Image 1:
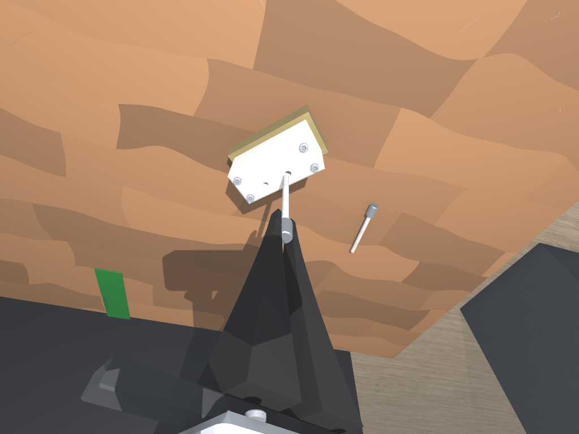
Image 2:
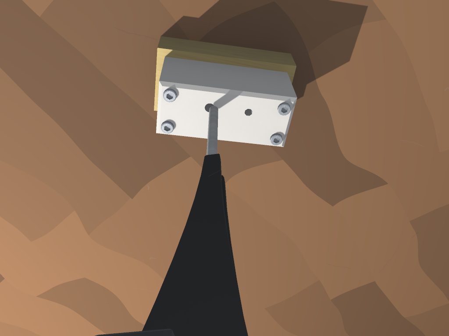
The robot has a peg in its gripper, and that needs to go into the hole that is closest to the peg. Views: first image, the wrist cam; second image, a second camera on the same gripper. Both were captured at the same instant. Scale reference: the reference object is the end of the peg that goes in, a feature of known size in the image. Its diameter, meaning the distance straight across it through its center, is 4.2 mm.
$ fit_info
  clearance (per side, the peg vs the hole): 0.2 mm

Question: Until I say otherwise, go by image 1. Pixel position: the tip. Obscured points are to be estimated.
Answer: (286,177)
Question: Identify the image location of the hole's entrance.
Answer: (288,173)
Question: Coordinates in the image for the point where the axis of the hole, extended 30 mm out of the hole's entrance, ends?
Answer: (287,197)
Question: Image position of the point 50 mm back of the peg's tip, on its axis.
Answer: (285,219)
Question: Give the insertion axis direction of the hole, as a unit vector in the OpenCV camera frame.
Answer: [0.01, -0.62, 0.78]
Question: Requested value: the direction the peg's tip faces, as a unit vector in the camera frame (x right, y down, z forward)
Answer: [0.00, -0.60, 0.80]
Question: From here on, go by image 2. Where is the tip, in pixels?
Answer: (213,109)
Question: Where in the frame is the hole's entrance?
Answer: (209,107)
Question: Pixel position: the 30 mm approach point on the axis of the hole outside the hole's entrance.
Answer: (209,140)
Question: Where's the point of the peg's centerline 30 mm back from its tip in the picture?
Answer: (212,144)
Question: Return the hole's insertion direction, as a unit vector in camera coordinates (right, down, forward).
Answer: [-0.03, -0.58, 0.81]
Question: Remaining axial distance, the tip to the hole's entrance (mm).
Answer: 2.4 mm
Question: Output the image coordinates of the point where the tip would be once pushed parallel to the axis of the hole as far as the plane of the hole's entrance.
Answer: (213,107)
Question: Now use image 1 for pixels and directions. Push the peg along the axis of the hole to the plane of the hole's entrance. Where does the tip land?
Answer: (286,175)
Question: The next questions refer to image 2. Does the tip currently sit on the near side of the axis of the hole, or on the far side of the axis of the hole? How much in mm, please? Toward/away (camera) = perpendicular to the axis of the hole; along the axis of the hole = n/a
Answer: Near side, 0.2 mm
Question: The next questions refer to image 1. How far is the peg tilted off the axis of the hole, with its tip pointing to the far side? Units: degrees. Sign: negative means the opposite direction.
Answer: 2.0
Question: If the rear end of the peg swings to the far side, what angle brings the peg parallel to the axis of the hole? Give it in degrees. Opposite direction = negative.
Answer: 2.0
